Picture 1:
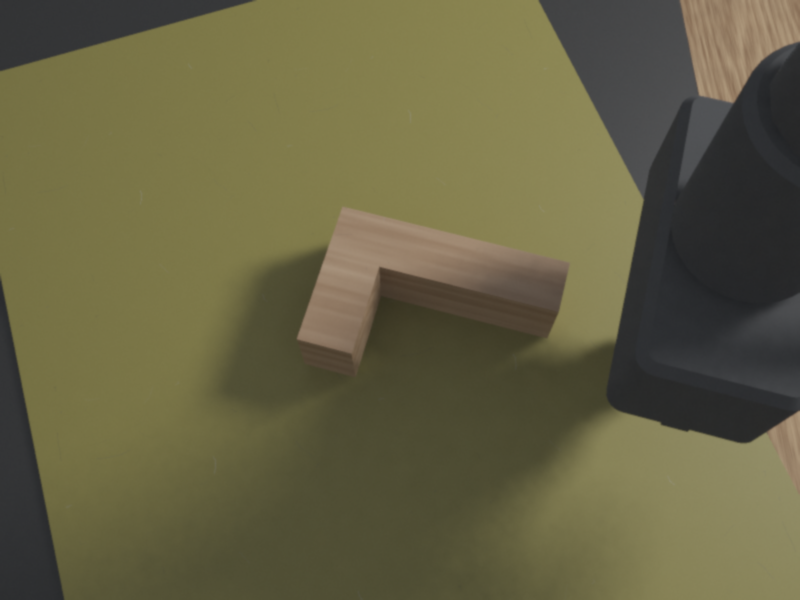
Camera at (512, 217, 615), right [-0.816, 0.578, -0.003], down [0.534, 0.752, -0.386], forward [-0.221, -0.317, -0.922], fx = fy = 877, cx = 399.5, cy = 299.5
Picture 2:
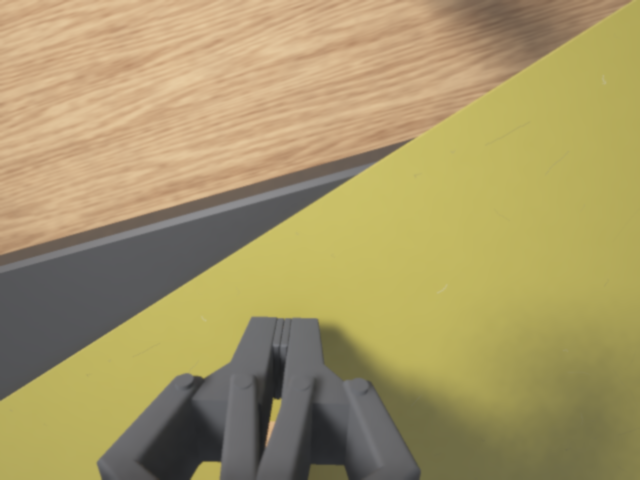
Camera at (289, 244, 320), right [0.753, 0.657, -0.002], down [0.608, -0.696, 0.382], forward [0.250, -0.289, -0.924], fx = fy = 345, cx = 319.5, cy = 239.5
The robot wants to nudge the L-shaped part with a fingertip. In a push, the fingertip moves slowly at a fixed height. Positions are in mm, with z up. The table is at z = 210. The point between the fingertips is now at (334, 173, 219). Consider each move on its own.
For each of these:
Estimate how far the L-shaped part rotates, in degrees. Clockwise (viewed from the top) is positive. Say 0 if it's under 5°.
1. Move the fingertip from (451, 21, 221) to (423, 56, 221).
0
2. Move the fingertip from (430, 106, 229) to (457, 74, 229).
18
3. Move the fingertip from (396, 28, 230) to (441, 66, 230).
-40
